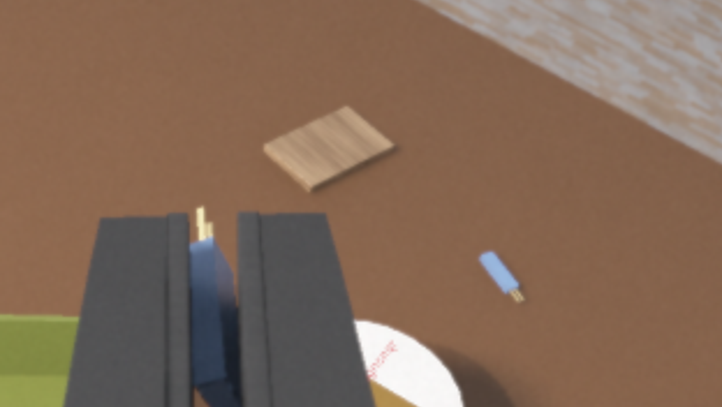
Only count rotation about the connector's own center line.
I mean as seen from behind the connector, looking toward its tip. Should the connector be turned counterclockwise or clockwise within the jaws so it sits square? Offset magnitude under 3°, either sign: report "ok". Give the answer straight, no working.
Clockwise

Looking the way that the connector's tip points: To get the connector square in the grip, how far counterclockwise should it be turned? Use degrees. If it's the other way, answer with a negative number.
-22

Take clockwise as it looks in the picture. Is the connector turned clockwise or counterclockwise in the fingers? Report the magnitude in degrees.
Counterclockwise, 22°
